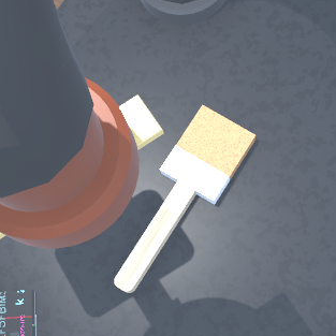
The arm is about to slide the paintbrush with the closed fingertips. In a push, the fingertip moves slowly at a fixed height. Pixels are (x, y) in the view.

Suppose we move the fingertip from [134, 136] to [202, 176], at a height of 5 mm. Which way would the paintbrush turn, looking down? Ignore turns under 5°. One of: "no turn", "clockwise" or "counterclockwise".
clockwise
